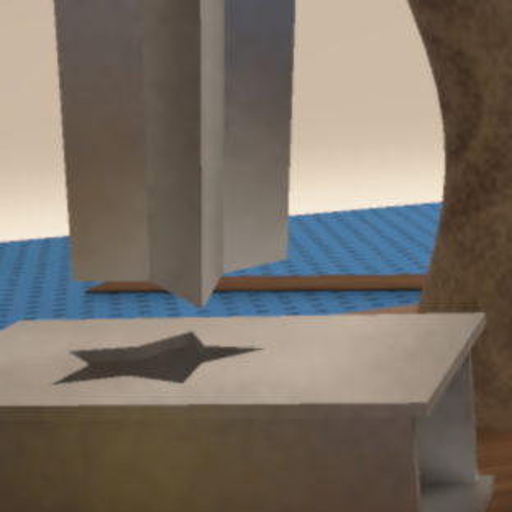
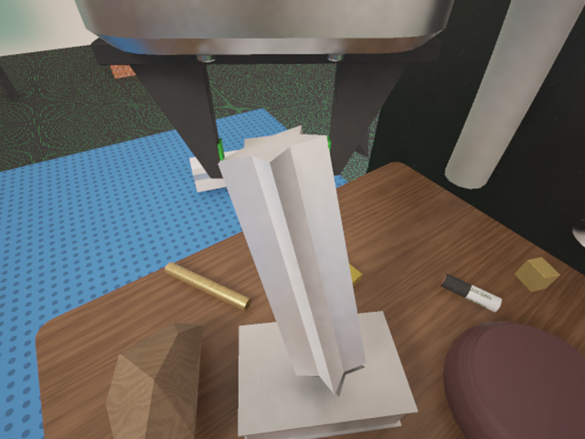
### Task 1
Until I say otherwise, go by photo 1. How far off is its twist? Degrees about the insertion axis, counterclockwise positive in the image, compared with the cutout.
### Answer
-3.2
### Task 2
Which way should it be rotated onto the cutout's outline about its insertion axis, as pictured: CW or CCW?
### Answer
CCW
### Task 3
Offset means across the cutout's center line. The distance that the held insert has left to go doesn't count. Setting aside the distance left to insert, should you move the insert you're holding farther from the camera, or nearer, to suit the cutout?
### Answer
Nearer
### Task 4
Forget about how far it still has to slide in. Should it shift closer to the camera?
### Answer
Yes
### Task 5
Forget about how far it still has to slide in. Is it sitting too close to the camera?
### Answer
No
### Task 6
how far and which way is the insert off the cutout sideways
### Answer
7 mm right
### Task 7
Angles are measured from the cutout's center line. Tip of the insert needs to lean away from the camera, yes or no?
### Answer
No
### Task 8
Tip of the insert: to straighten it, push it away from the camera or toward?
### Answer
Toward
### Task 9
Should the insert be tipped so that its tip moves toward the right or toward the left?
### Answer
Its tip should move toward the right.
